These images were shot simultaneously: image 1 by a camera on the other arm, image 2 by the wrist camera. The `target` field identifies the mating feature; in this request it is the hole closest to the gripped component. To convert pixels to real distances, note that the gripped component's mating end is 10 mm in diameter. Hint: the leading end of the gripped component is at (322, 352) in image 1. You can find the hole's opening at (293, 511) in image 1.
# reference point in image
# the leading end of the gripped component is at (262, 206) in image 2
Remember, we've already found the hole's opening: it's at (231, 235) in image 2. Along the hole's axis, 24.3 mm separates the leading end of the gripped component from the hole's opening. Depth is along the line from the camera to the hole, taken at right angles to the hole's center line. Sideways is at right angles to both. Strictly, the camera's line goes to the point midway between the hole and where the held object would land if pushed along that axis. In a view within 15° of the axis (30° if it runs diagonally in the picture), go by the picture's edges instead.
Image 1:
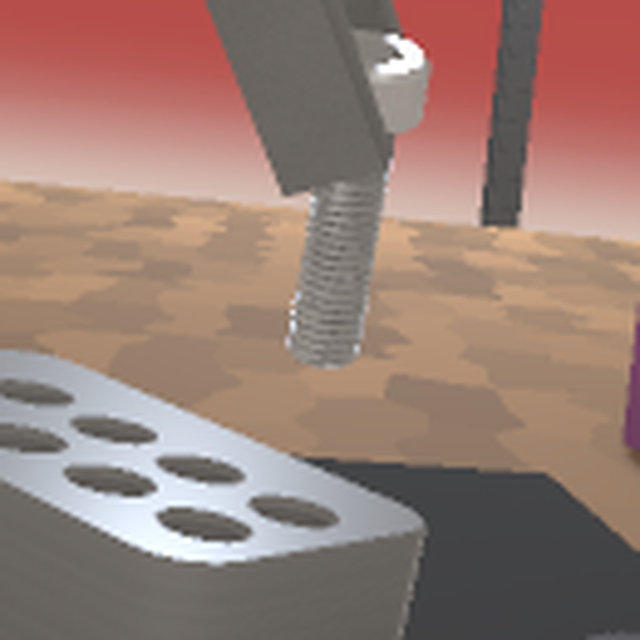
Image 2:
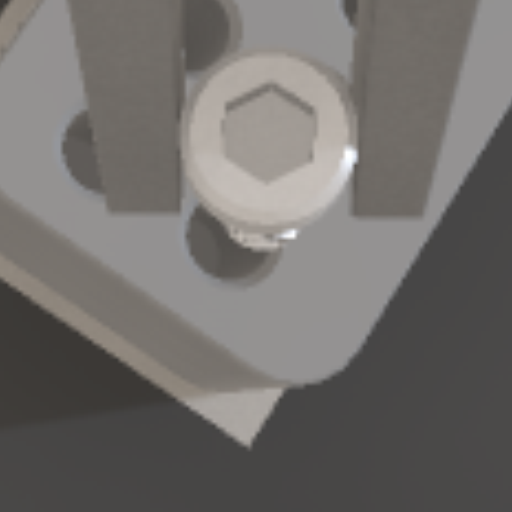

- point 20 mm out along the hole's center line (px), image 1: (321, 377)
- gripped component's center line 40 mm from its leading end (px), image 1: (367, 82)
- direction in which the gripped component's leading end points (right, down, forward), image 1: [-0.15, 0.84, 0.52]
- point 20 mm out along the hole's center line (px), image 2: (281, 215)
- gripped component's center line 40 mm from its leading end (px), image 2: (268, 141)
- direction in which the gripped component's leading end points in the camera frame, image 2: [0.01, 0.05, 1.00]
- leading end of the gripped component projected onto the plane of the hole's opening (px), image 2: (203, 231)
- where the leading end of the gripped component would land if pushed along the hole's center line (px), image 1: (288, 517)

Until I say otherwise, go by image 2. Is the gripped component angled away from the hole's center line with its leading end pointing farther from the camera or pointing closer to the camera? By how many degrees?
farther, 15.0 degrees

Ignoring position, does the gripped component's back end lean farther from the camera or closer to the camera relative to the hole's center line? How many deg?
closer, 15.0 degrees

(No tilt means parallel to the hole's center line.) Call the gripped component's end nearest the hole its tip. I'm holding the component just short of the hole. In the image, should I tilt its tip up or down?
Up

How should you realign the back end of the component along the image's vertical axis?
Tilt it down

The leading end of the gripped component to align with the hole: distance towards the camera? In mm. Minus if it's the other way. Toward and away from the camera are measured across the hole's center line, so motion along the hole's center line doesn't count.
-3.2

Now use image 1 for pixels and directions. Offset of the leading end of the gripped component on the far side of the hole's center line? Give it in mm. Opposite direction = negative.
-3.6
